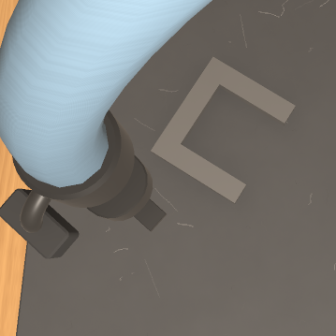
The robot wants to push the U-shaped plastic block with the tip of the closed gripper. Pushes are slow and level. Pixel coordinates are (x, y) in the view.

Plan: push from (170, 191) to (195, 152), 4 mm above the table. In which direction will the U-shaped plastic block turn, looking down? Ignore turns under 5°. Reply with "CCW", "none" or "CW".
none

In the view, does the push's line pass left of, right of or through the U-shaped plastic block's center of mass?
Through it

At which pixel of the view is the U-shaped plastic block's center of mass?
(215, 124)
